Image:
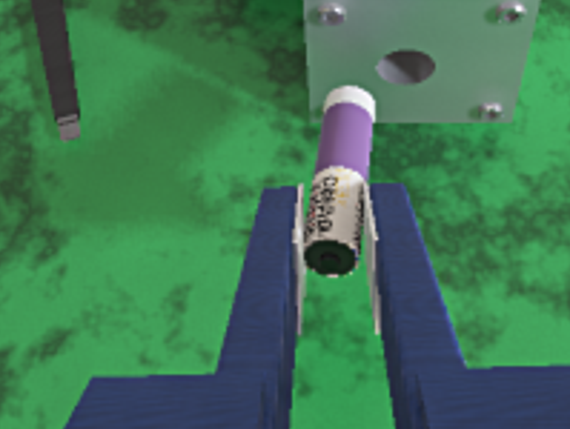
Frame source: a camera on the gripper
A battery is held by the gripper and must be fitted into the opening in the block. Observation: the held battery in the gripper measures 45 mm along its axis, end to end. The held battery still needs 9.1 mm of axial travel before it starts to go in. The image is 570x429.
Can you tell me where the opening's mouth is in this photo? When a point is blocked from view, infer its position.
[406, 67]
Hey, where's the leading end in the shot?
[349, 104]
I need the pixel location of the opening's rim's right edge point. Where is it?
[435, 67]
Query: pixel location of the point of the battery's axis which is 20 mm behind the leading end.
[341, 168]
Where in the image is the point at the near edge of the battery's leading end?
[349, 86]
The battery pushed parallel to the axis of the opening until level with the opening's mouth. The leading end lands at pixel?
[349, 70]
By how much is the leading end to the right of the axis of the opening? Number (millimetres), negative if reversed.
-12.1
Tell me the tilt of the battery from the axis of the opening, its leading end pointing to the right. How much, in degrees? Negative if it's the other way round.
4
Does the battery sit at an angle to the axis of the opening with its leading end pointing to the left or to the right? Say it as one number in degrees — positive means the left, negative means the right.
-4
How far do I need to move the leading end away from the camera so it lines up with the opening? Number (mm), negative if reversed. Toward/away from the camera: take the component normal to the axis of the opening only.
-0.6
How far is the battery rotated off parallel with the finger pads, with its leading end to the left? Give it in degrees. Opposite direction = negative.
-7
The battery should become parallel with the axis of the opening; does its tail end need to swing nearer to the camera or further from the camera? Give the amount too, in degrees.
16° further
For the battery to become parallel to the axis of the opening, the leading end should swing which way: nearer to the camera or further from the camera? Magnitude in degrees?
16° nearer
